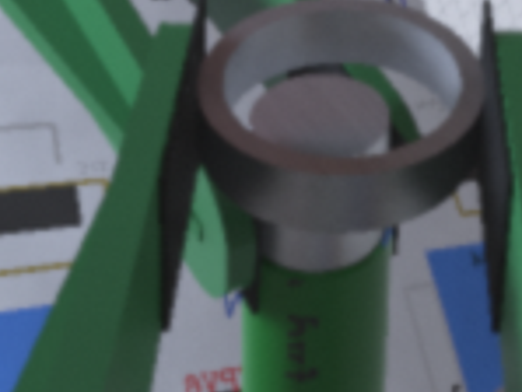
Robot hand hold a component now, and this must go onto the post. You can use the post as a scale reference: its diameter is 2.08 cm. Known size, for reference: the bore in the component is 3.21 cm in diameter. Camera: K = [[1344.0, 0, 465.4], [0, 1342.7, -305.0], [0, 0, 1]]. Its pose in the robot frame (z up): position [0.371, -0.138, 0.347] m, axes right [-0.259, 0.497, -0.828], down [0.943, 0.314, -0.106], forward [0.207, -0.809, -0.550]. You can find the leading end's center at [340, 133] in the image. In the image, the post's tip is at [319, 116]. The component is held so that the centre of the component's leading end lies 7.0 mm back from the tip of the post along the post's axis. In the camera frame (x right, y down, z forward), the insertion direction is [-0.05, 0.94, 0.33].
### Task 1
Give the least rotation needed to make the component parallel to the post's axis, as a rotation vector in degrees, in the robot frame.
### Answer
[0, 0, 2]
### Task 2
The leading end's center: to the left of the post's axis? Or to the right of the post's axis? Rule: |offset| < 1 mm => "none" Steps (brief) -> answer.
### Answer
Leading end at [340, 133], post at [319, 116]
Gap along the axis ≈ 7.0 mm
Pushed straight on, it lands at [339, 174]
Its miss has a component of 21.2 px right
Scale that way ≈ 6.96 px/mm
Offset = 21.2 / 6.96 = 3.0 mm
So: Right
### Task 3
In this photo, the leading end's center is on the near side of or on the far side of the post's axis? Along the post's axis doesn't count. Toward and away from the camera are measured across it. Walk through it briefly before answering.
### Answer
Leading end at [340, 133], post at [319, 116]
Gap along the axis ≈ 7.0 mm
Pushed straight on, it lands at [339, 174]
Its miss has a component of 58.6 px to the near side
Scale that way ≈ 4.5 px/mm
Offset = 58.6 / 4.5 = 13.0 mm
So: Near side
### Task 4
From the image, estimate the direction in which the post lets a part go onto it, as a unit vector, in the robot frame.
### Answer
[0.97, 0.00, -0.24]
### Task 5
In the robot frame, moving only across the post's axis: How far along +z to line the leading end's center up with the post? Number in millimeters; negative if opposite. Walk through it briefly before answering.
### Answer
Move right ≈ -3.0 mm, along [-0.22, 0.43, -0.88]
Move to the far side ≈ 13.0 mm, along [-0.10, -0.90, -0.41]
z: -3.0 × -0.88 + 13.0 × -0.41 = -2.7 mm
So: -2.7
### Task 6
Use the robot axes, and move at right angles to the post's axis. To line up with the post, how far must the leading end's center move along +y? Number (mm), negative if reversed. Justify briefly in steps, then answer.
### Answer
Move right ≈ -3.0 mm, along [-0.22, 0.43, -0.88]
Move to the far side ≈ 13.0 mm, along [-0.10, -0.90, -0.41]
y: -3.0 × 0.43 + 13.0 × -0.9 = -13.0 mm
So: -13.0
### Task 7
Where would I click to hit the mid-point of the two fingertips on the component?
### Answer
[343, 62]
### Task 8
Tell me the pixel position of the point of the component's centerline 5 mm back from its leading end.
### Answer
[341, 103]
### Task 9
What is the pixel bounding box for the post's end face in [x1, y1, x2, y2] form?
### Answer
[249, 74, 388, 162]
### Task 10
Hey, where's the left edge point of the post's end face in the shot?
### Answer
[249, 116]
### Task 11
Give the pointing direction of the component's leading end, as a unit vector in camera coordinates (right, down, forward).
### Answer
[-0.07, 0.93, 0.36]
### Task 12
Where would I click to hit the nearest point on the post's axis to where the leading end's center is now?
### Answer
[320, 76]
